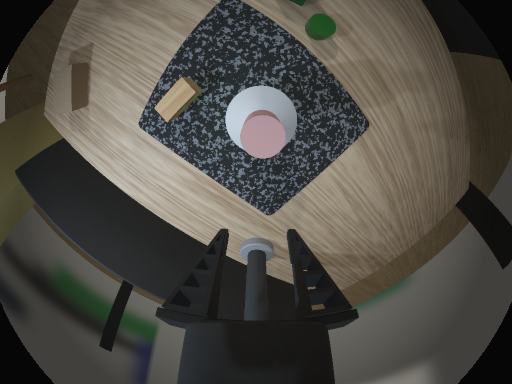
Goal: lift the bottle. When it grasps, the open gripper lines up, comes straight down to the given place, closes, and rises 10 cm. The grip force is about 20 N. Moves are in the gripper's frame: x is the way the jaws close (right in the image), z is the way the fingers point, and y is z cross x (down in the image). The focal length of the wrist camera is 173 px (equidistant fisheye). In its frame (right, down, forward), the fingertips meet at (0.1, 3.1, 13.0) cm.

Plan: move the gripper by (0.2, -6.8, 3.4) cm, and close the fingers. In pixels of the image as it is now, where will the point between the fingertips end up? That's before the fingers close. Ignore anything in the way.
(261, 130)

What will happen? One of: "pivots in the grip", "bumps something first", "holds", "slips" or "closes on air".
holds

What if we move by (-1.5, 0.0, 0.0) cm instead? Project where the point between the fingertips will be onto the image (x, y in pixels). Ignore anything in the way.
(238, 232)

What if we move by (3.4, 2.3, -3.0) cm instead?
(301, 279)

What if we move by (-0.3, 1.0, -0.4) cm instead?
(253, 244)

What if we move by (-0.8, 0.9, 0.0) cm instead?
(247, 239)
